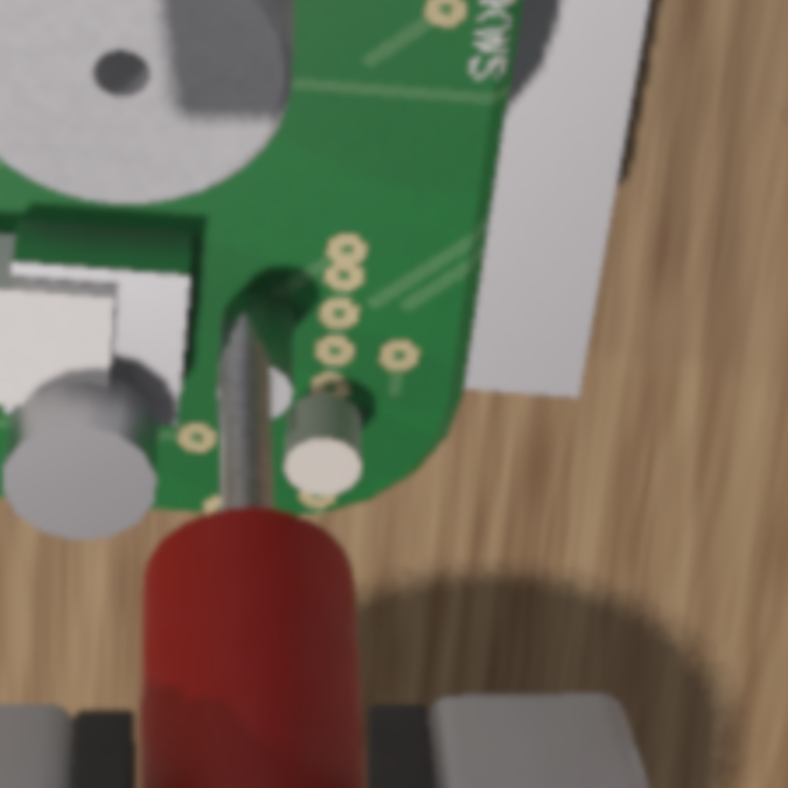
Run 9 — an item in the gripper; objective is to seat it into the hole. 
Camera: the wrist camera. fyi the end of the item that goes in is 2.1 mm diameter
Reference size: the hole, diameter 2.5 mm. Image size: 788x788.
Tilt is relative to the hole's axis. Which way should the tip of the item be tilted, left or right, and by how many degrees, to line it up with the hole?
Right, 2.3 degrees
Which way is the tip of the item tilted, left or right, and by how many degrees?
Left, 2.3 degrees
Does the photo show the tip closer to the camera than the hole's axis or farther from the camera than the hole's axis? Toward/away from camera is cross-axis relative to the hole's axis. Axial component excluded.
Farther
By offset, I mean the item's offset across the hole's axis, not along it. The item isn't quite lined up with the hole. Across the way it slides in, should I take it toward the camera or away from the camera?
toward
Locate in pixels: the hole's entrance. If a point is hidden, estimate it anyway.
(121, 73)
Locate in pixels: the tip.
(243, 316)
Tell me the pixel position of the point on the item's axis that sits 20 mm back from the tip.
(250, 663)
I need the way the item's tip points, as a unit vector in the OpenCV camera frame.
[-0.01, -0.62, 0.79]
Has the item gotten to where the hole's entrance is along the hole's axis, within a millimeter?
No
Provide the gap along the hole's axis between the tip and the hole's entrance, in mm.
7.0 mm
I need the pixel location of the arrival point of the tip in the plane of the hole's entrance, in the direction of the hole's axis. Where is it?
(248, 215)
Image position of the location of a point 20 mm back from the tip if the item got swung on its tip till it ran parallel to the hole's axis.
(229, 656)
